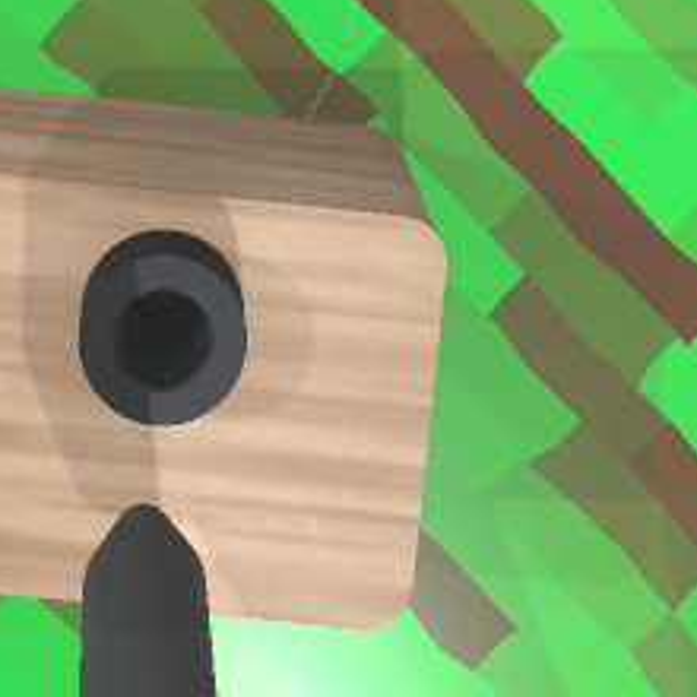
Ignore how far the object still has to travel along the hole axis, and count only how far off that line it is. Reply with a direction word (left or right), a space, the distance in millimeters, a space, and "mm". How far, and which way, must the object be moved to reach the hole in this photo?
right 2.3 mm
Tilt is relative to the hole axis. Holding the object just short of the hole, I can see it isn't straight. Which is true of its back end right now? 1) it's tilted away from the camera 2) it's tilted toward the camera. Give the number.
2
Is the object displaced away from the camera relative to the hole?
Yes
